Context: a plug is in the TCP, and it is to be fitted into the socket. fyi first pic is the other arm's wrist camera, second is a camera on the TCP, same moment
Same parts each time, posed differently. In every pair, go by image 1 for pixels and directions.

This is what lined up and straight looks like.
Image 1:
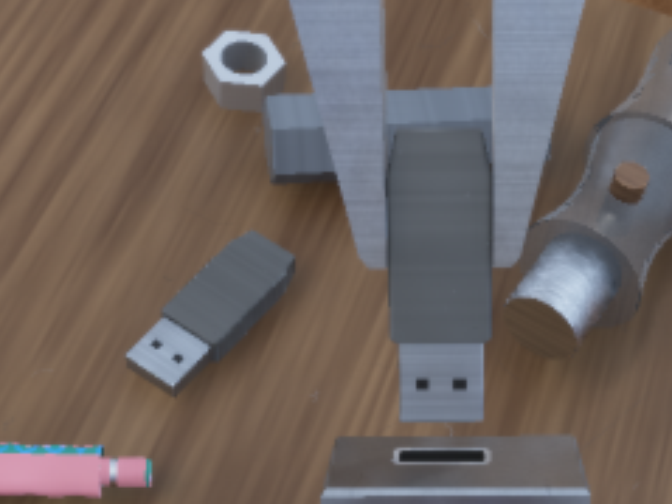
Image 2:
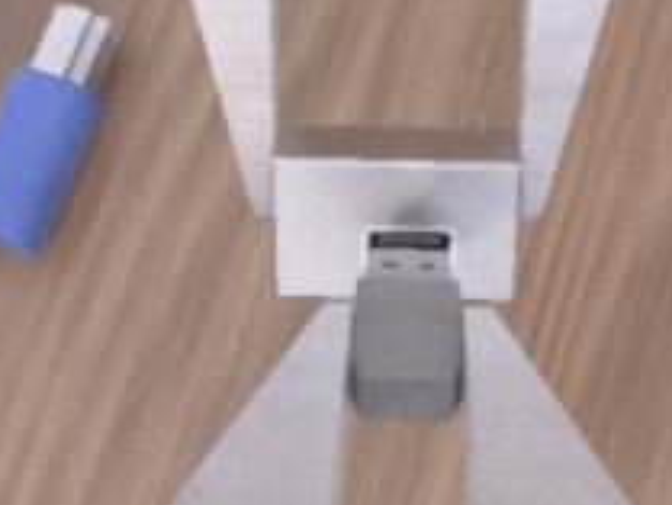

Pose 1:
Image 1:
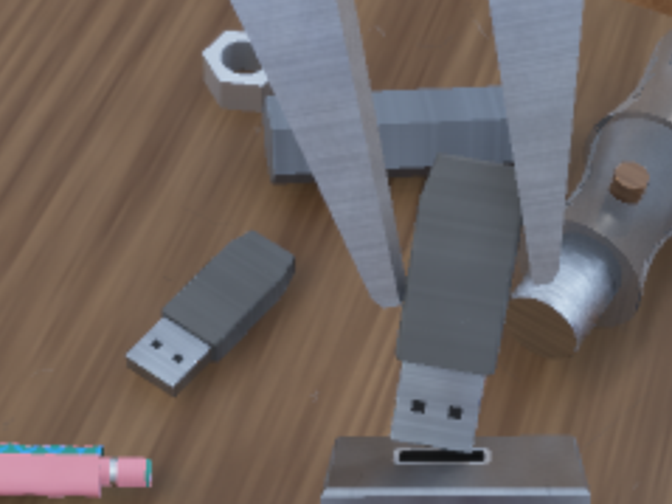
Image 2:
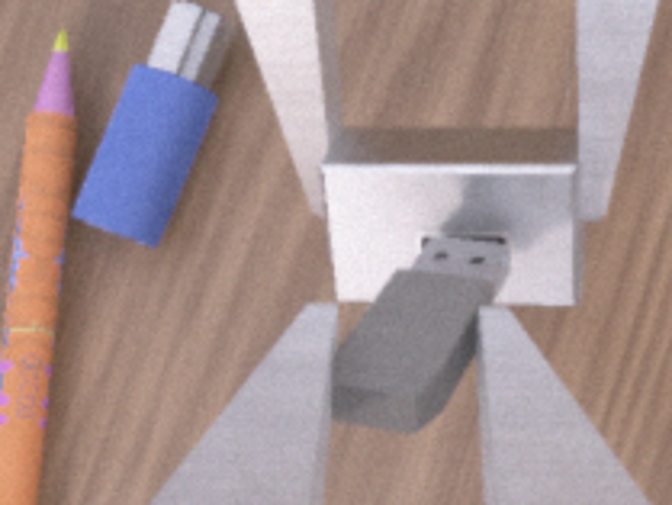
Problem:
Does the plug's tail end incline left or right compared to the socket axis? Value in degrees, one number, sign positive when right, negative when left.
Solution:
+10.0

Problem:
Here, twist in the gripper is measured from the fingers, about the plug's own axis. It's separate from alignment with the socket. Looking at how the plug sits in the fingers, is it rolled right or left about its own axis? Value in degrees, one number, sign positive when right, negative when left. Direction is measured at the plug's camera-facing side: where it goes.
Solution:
+4.3

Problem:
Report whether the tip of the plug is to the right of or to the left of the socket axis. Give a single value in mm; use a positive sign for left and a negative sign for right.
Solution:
+1.6
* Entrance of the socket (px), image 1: (442, 455)
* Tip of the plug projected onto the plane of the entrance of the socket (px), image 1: (431, 458)
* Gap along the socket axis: 2.5 mm

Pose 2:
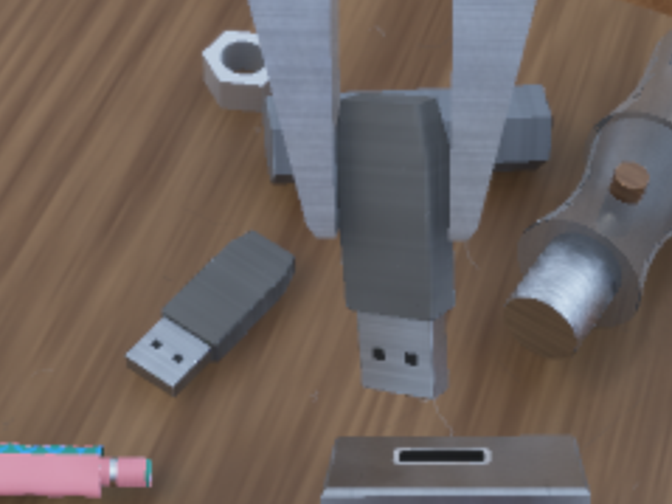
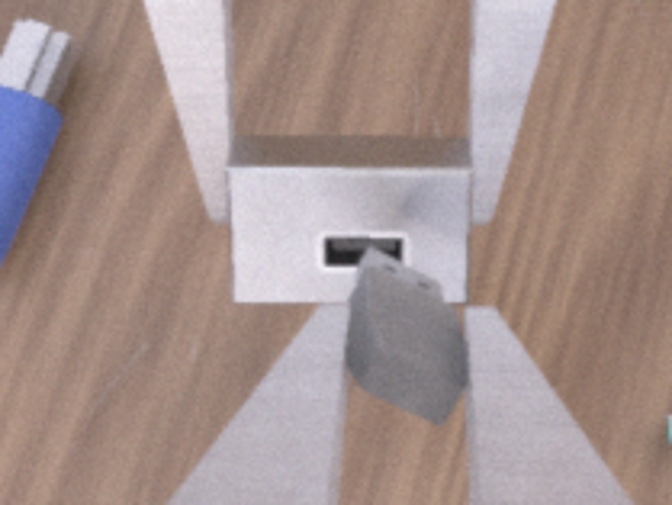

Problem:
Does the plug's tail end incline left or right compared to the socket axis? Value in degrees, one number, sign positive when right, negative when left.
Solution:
-1.8

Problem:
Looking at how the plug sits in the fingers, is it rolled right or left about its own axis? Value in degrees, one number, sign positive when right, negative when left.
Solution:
-27.2

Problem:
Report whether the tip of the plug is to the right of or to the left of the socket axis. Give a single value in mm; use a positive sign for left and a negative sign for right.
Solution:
+5.2
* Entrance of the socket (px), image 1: (442, 455)
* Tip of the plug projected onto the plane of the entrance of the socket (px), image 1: (406, 457)
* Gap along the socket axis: 10.6 mm
